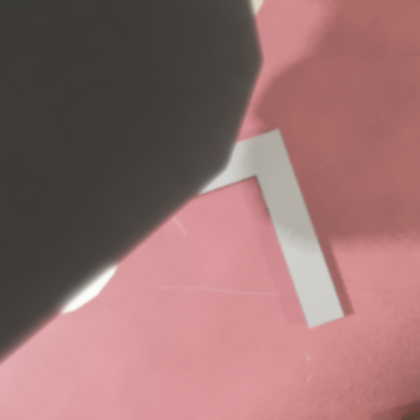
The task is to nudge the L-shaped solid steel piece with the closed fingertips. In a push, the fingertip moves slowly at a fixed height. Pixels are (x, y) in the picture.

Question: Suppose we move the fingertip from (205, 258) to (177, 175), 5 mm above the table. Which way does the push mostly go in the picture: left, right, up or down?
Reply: up

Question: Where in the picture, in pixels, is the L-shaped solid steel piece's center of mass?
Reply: (264, 209)

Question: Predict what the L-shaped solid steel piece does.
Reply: It slides, and turns clockwise by about 20° (seen from above).
